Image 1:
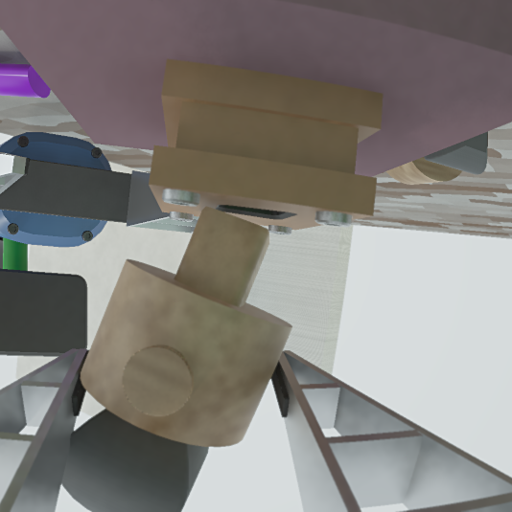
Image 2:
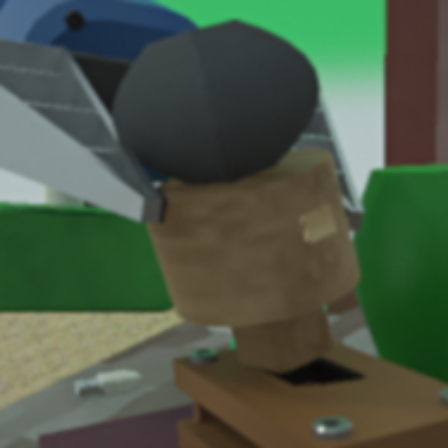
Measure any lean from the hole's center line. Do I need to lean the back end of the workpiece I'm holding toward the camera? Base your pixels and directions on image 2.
No.

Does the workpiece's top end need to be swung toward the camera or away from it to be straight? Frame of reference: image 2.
The top end needs to be swung away from the camera.

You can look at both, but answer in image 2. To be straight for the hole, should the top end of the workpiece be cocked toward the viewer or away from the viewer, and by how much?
Away from the viewer, 7°

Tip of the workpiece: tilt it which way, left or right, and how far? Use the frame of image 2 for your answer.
13° to the left

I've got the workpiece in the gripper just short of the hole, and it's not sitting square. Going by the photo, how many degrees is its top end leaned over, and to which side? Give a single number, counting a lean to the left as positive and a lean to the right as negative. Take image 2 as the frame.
13°

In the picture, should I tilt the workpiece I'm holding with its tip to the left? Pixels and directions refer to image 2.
Yes

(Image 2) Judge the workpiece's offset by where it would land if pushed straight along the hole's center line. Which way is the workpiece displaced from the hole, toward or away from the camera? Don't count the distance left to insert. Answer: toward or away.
away

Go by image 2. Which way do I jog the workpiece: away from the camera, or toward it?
toward

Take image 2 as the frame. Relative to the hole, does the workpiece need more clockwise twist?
Yes.

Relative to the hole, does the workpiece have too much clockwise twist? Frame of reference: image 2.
No.

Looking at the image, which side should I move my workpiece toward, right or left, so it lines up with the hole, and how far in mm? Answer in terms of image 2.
Right, 5.4 mm
